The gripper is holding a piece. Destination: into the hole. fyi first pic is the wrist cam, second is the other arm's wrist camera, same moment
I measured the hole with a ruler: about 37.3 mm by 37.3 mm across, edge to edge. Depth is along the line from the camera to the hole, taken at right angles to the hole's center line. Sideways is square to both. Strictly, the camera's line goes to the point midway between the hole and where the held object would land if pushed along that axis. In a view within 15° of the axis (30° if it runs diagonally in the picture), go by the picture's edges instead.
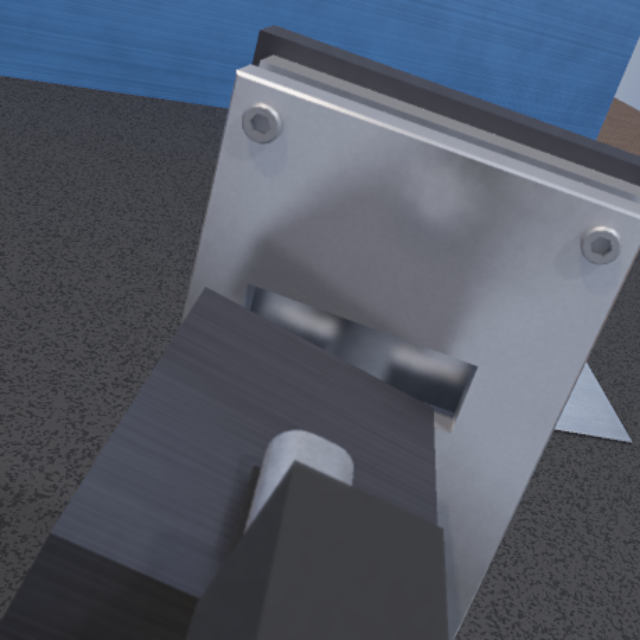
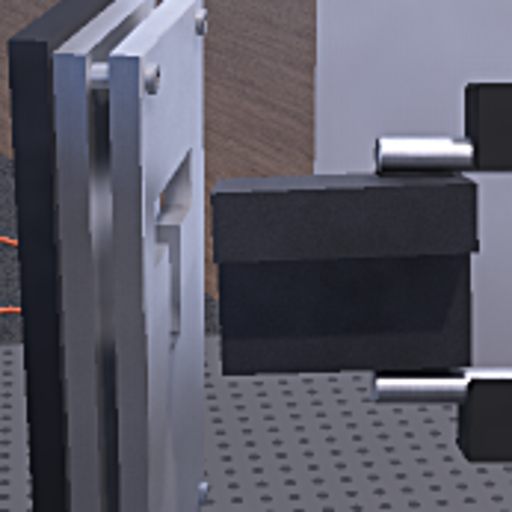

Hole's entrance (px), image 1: (331, 421)
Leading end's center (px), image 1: (262, 443)
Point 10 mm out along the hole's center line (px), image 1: (314, 458)
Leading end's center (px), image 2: (219, 278)
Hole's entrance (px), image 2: (175, 260)
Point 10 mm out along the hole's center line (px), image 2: (223, 263)
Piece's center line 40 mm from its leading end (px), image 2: (420, 271)
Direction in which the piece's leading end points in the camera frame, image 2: [-0.99, 0.04, 0.13]
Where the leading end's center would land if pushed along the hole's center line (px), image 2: (167, 275)
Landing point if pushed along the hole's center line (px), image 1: (284, 405)

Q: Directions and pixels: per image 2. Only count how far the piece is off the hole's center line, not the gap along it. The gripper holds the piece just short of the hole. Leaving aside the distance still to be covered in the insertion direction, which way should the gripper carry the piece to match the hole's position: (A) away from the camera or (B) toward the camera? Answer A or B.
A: A

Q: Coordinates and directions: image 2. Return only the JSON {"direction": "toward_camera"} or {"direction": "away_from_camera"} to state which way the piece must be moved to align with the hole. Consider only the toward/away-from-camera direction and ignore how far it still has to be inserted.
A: {"direction": "away_from_camera"}

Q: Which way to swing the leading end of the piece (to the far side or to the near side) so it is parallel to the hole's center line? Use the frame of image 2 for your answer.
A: Far side

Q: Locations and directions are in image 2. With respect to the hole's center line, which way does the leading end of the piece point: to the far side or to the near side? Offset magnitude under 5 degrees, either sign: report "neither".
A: Near side

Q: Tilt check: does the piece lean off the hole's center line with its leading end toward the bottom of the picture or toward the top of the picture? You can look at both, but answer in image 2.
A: Down

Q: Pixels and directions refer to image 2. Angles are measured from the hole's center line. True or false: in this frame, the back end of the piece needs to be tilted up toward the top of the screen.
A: False

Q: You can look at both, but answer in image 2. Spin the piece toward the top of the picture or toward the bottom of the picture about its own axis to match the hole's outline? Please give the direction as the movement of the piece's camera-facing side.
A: Down
